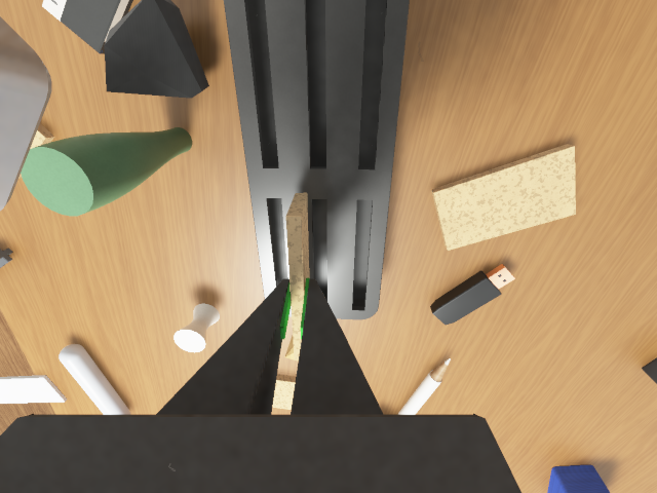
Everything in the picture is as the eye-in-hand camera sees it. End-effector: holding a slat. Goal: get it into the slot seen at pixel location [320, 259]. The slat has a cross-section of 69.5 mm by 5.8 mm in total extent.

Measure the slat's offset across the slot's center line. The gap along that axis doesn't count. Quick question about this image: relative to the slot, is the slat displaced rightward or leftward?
It's displaced leftward.
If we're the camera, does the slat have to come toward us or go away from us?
away from us
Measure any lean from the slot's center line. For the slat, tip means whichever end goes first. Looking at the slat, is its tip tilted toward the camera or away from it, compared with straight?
away
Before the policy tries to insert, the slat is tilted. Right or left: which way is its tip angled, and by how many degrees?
Left, 3 degrees
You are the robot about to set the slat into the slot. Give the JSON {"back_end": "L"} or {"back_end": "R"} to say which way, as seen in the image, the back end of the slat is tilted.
{"back_end": "R"}
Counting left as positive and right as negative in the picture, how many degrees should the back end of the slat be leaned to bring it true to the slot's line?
3°
